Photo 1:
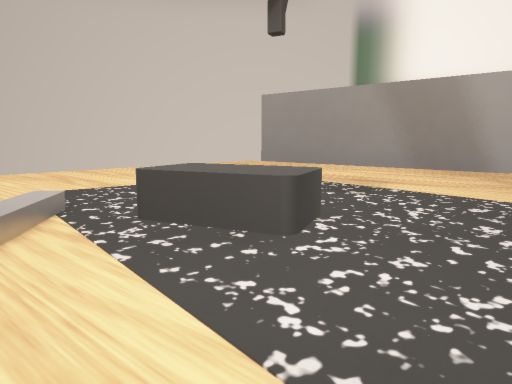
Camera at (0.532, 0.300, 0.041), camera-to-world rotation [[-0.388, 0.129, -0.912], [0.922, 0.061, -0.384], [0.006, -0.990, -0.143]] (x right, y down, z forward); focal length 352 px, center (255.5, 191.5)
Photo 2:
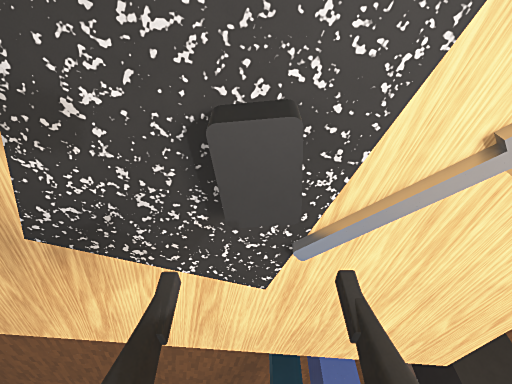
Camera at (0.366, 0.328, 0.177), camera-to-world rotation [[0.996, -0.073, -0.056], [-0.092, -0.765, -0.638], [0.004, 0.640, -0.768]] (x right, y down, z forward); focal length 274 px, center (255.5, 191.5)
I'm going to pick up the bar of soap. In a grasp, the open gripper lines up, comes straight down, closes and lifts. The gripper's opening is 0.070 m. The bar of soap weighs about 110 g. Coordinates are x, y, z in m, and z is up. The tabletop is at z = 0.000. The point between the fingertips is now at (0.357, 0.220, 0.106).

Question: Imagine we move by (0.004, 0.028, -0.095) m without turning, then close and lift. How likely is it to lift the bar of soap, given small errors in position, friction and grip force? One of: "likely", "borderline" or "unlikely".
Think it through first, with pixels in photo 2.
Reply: Open fingertips: (204, 123) and (312, 122)
Their height above the table: 0.011 m
Way in: clear.
The fingers overlap it by 0.016 m from their tips.
Width at the pads: 0.058 m
Once gripped, the pads press on it head-on.
Weight: about 110 g
Center of mass: (259, 170), 0.036 m horizontally from the middle of where it's gripped
The pads can hold that.
Answer: likely

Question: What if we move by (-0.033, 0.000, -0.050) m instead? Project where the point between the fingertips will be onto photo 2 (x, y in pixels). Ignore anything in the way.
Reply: (201, 205)

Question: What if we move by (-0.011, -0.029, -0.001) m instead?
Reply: (241, 308)

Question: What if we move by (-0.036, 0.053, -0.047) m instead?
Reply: (169, 128)

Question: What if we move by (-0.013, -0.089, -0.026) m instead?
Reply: (251, 315)

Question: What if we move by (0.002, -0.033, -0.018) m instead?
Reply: (266, 280)

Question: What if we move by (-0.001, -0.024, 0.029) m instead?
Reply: (261, 369)

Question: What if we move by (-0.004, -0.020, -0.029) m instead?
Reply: (254, 252)

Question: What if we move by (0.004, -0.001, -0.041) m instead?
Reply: (263, 214)
